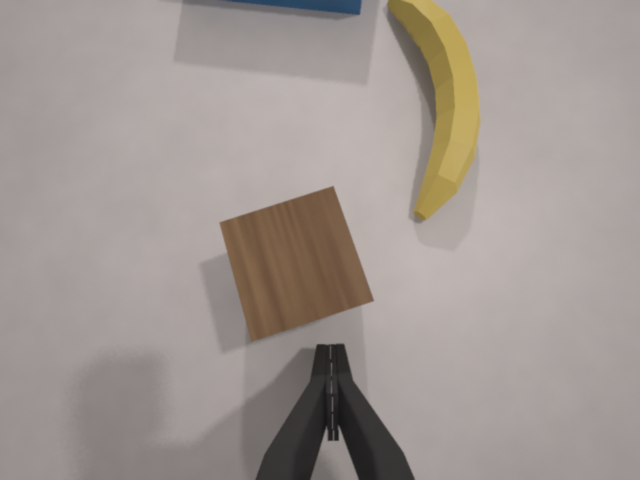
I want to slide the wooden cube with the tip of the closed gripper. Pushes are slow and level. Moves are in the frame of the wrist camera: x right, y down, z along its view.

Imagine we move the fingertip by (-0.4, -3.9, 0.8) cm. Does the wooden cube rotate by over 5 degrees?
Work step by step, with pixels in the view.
The push goes from (331, 363) to (323, 287).
In the view, it goes mostly up.
The center of mass is at (300, 267).
The push's line passes right of the center of mass.
Pushing up, right of the center of mass, turns it counterclockwise.
Answer: Yes
